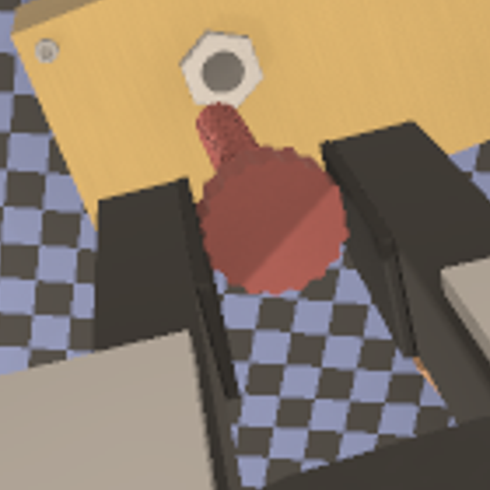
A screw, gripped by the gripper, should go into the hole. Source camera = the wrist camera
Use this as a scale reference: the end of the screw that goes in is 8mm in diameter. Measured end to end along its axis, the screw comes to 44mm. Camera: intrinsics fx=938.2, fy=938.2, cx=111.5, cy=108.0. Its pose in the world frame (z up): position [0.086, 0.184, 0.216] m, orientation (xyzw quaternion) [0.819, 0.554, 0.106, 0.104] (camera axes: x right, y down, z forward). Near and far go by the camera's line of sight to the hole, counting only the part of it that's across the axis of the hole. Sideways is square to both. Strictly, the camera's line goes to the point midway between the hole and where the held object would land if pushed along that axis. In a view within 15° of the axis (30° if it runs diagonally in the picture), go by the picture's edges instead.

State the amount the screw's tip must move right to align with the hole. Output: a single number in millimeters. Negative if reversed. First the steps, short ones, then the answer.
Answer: Leading end at [218, 123], hole at [223, 72]
Gap along the axis ≈ 27.4 mm
Pushed straight in, it lands at [195, 82]
Its miss has a component of 28.6 px left
Scale that way ≈ 4.99 px/mm
Offset = 28.6 / 4.99 = 5.7 mm
So: 5.7
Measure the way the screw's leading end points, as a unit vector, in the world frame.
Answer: [-0.01, 0.00, -1.00]
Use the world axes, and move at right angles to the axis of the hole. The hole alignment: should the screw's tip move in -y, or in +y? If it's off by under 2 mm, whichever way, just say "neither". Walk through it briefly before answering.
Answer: Move right ≈ 5.7 mm, along [-0.18, 0.98, 0.00]
Move away from the camera ≈ 1.3 mm, along [0.98, 0.18, 0.00]
y: 5.7 × 0.98 + 1.3 × 0.18 = 5.8 mm
So: +y
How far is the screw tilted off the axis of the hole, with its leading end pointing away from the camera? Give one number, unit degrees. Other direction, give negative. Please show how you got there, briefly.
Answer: If it were straight, the screw would be seen about 20° from end-on
It's seen about 20° from end-on
Its rear end leans 20 - 20 = 0°
So: 0
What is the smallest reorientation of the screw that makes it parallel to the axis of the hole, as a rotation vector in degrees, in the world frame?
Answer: [0, 0, 0]
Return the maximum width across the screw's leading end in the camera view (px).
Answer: 44 px
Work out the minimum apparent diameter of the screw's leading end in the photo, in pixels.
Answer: 41 px
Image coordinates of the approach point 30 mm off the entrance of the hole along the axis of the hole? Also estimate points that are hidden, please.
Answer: [253, 116]
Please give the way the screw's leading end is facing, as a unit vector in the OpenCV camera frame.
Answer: [-0.06, -0.29, 0.95]
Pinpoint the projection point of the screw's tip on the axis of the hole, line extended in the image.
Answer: [250, 111]
